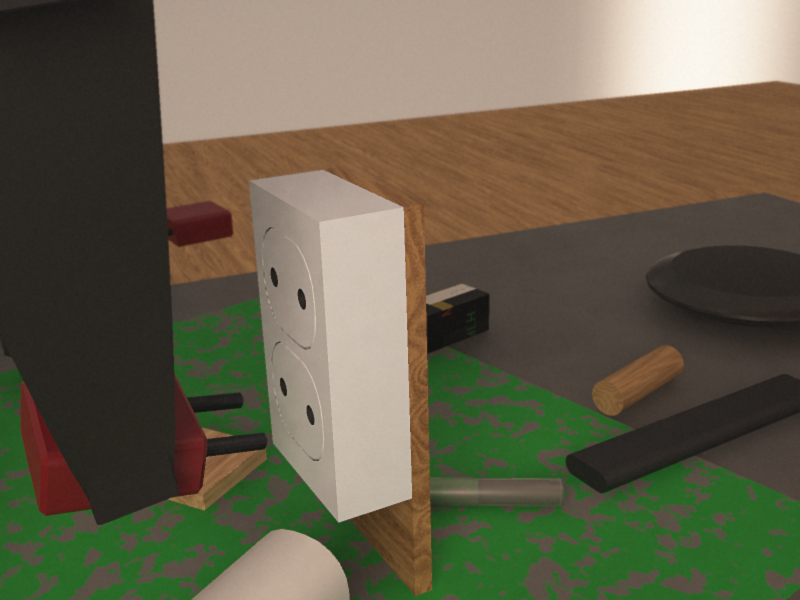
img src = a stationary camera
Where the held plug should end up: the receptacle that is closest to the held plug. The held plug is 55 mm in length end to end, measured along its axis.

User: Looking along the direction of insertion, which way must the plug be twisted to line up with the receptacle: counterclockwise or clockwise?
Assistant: counterclockwise
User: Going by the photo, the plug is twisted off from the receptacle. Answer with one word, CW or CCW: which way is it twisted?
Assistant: CW
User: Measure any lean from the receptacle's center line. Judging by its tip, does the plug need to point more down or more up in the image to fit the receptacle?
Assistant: up
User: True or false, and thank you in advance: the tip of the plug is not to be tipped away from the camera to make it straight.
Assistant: True
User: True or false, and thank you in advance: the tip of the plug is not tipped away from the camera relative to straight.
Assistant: False
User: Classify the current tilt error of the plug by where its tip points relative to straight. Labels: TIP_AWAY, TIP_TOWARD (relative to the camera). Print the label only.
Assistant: TIP_AWAY
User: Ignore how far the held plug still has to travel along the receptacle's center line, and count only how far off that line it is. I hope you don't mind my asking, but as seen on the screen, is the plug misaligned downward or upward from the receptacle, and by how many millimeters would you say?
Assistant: Downward, 2.0 mm
